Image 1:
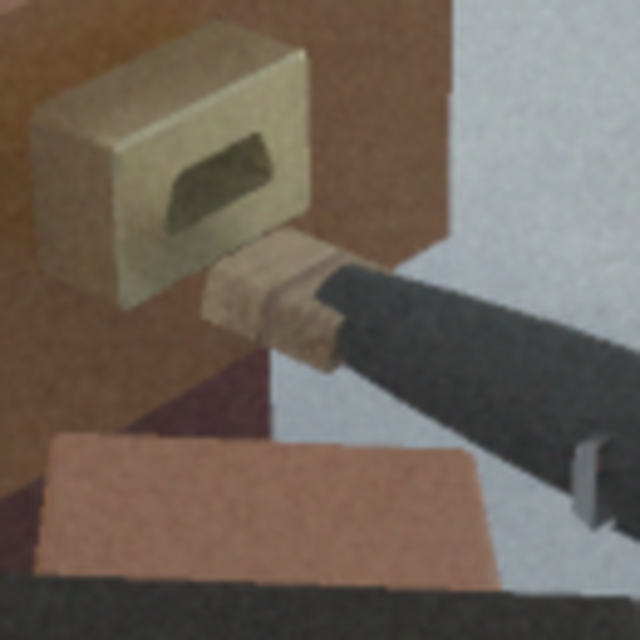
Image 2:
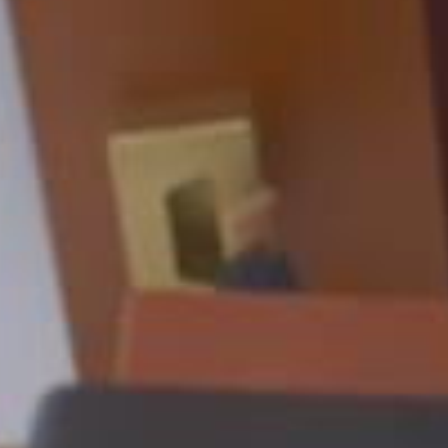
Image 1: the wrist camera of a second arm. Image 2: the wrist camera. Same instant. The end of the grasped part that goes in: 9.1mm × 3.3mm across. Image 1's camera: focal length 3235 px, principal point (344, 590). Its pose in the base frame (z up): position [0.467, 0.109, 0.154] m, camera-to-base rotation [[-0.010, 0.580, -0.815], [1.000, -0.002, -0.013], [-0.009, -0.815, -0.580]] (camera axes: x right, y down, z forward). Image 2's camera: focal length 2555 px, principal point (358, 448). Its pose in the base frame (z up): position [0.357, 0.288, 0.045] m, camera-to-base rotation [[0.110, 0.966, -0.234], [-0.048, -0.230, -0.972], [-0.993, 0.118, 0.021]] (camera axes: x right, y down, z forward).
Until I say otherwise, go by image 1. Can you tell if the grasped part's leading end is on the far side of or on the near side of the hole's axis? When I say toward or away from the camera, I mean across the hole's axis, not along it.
Far side
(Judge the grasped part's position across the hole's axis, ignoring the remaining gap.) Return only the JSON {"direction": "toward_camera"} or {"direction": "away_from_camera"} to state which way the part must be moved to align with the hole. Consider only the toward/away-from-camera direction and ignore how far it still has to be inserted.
{"direction": "toward_camera"}
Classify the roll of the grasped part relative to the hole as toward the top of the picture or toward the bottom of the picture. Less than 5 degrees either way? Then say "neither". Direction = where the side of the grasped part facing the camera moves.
neither
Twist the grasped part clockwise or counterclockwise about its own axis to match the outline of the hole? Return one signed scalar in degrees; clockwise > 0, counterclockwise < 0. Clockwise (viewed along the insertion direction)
-1
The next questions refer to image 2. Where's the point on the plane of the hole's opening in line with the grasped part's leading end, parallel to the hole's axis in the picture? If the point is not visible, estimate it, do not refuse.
(259, 229)
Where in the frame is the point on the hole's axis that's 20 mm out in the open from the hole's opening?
(189, 340)
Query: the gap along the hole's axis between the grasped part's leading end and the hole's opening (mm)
2.6
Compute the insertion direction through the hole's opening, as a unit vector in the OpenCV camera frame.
[-0.03, -0.45, 0.89]
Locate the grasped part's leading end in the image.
(259, 242)
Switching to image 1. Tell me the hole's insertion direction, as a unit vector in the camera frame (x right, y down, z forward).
[-0.75, -0.38, 0.54]
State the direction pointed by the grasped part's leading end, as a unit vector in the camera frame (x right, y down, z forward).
[-0.75, -0.38, 0.54]
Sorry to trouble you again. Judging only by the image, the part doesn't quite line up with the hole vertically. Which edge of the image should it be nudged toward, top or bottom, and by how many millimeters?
Top, 4.1 mm
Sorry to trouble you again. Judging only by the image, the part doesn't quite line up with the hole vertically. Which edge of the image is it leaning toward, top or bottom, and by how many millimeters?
Bottom, 4.1 mm
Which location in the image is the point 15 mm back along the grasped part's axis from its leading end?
(437, 350)
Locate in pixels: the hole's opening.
(219, 180)
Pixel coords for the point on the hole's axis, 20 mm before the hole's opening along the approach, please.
(474, 288)
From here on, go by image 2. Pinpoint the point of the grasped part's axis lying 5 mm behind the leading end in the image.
(259, 267)
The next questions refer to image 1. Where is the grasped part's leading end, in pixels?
(248, 267)
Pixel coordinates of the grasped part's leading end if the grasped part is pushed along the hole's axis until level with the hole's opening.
(218, 254)
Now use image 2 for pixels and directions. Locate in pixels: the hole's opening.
(195, 233)
